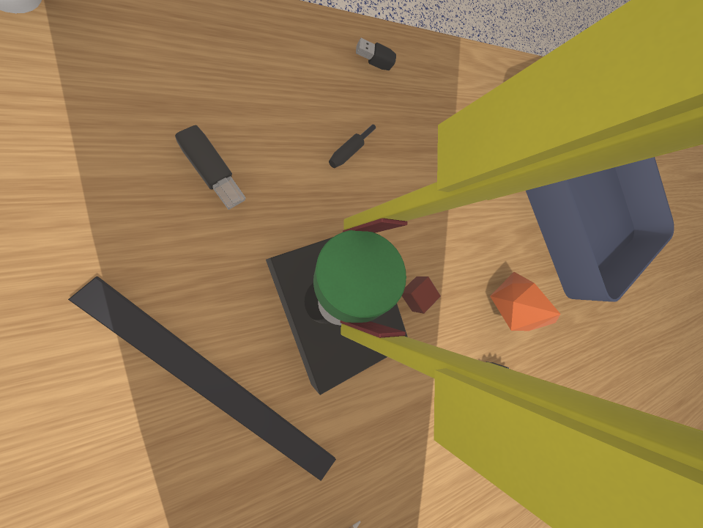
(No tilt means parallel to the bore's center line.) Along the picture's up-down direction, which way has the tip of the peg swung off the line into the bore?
Downward
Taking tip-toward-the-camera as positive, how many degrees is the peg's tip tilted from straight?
-17 degrees
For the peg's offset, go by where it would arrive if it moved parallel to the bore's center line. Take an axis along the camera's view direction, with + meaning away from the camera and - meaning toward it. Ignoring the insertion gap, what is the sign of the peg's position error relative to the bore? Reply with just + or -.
-
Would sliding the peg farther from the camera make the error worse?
No
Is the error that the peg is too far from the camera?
No
